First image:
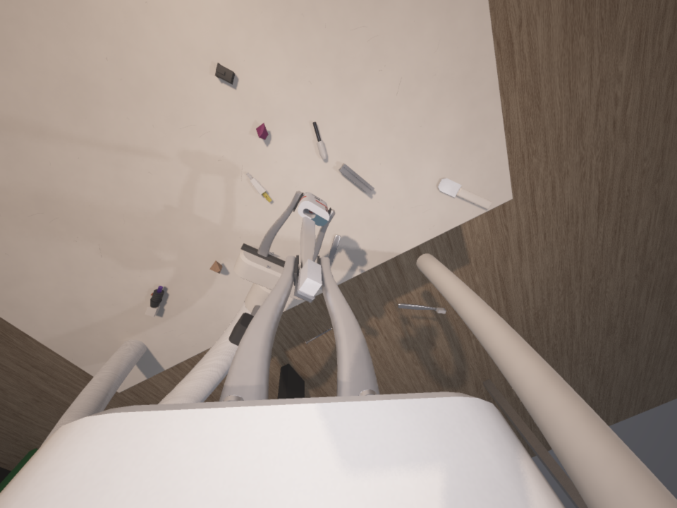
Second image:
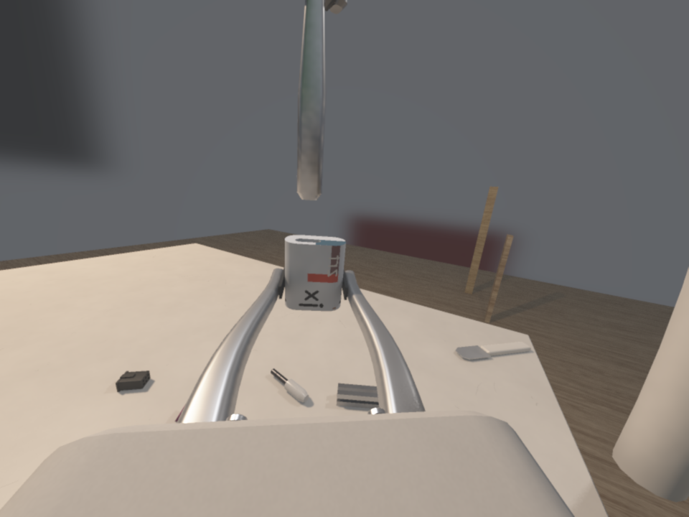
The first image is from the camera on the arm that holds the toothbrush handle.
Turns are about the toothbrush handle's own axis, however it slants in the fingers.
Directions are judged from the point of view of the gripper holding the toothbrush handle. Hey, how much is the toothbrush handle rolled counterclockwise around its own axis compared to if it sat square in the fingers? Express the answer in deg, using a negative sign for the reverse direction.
-28
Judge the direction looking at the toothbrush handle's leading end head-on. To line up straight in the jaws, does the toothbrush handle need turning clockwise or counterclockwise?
Clockwise
